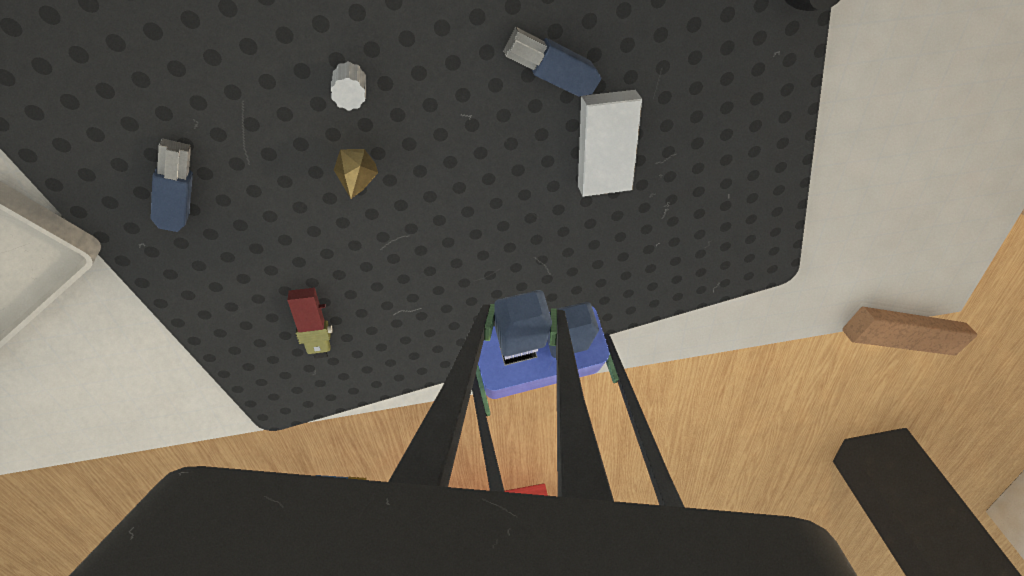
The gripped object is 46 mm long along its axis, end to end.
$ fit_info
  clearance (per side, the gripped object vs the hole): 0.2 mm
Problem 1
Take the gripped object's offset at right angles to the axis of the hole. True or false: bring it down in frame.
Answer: False

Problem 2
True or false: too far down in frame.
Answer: True
